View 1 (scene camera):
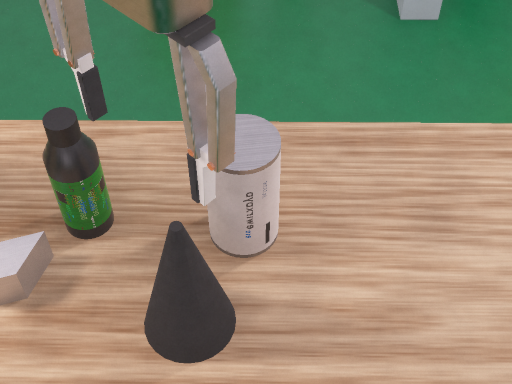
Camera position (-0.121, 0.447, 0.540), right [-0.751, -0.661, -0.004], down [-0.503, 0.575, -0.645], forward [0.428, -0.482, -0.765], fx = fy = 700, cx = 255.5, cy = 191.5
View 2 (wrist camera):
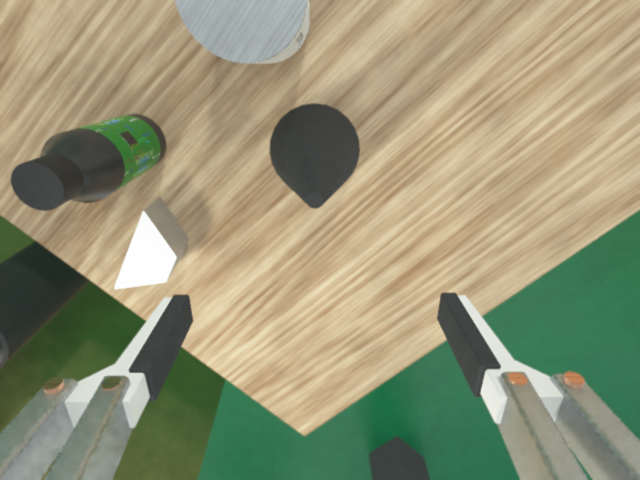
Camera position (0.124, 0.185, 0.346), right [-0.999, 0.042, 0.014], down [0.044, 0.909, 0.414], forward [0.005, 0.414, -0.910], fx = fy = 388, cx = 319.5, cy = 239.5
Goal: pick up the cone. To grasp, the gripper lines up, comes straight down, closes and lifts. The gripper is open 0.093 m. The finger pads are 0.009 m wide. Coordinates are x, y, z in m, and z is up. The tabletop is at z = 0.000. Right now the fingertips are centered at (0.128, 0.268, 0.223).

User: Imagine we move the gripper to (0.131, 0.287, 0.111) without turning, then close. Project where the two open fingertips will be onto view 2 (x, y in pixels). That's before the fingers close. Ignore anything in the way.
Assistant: (241, 234) and (382, 233)

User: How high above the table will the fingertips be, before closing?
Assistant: 0.111 m

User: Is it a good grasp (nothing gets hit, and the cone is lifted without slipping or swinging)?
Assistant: No.

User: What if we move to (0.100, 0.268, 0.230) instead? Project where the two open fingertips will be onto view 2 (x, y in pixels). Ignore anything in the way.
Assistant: (261, 315) and (518, 313)

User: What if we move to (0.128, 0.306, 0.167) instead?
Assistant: (233, 307) and (402, 306)

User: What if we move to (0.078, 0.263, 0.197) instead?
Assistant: (320, 258) and (534, 256)

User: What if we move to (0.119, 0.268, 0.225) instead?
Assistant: (213, 309) and (462, 307)

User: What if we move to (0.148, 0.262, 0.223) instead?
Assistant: (133, 295) and (384, 293)

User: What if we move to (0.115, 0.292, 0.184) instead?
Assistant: (247, 301) and (435, 300)

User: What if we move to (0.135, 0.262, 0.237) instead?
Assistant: (154, 317) and (430, 314)

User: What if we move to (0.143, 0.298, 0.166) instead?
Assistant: (203, 294) and (375, 293)
